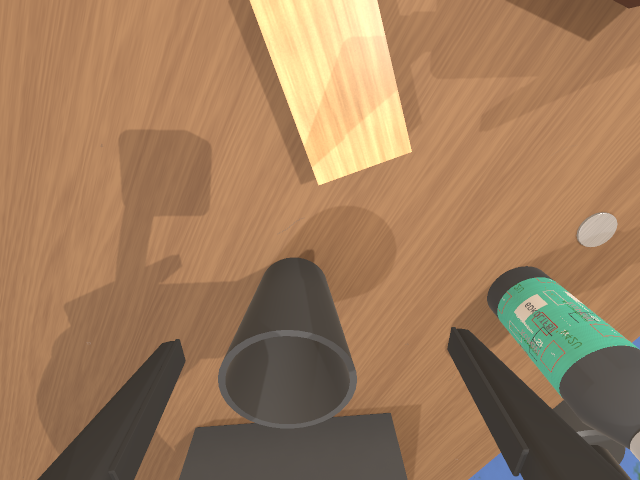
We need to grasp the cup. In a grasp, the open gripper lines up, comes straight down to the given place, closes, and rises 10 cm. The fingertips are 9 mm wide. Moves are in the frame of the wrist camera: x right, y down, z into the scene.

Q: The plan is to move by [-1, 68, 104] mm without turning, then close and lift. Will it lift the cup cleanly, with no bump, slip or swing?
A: No

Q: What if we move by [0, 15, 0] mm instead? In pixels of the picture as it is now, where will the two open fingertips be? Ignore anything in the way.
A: [183, 401] and [448, 388]

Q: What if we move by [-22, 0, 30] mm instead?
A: [158, 323] and [360, 314]

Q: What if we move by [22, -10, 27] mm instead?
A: [273, 298] and [479, 289]

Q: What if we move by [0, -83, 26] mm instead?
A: [213, 99] and [420, 93]

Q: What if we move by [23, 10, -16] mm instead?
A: [254, 412] and [569, 396]

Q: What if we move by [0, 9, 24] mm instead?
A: [211, 350] and [422, 341]

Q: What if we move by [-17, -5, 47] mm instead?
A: [189, 300] and [367, 293]
